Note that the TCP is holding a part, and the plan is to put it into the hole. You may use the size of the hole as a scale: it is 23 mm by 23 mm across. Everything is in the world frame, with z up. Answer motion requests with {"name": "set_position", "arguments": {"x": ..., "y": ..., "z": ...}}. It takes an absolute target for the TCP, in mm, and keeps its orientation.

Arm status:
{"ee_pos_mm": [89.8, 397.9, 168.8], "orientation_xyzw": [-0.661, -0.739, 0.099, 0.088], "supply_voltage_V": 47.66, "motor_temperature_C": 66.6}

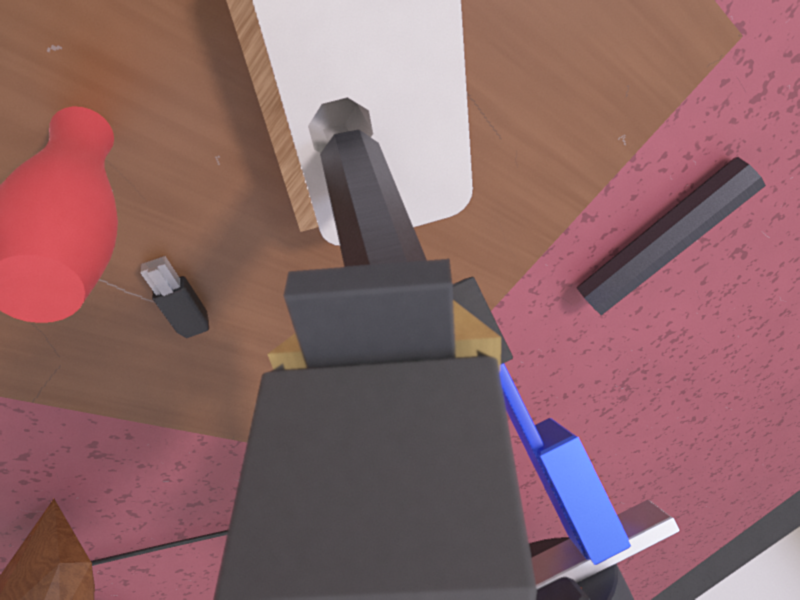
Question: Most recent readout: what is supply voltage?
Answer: 47.66 V
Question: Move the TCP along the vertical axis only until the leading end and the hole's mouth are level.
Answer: {"name": "set_position", "arguments": {"x": 89.8, "y": 397.9, "z": 163.8}}
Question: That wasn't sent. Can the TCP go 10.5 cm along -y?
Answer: {"name": "set_position", "arguments": {"x": 89.8, "y": 292.9, "z": 168.8}}
